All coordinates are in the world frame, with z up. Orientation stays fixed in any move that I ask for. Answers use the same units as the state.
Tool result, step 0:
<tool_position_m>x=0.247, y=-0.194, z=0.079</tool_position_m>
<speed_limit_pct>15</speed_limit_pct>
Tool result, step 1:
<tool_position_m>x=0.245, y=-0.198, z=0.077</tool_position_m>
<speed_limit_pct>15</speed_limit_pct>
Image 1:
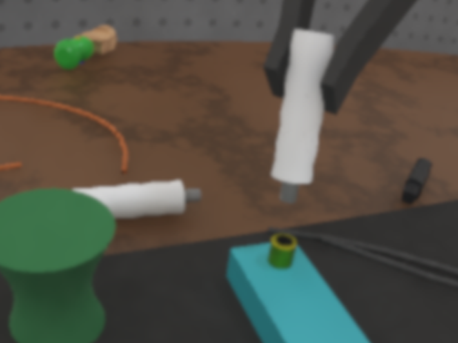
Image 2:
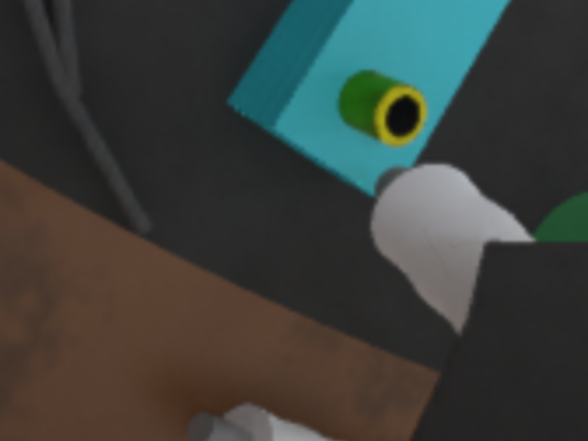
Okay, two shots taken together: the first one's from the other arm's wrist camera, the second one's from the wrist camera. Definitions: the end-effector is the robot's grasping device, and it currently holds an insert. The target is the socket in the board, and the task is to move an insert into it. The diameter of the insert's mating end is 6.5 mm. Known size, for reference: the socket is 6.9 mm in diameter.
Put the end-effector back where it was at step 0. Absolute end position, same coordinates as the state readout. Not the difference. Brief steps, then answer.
Now at x=0.245, y=-0.198, z=0.077
Move by x=0.002, y=0.004, z=0.002
x: 0.245 + 0.002 = 0.247
y: -0.198 + 0.004 = -0.194
z: 0.077 + 0.002 = 0.079
Final answer: x=0.247, y=-0.194, z=0.079
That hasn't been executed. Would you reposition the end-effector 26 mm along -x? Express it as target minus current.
x=-0.026, y=0.000, z=0.000
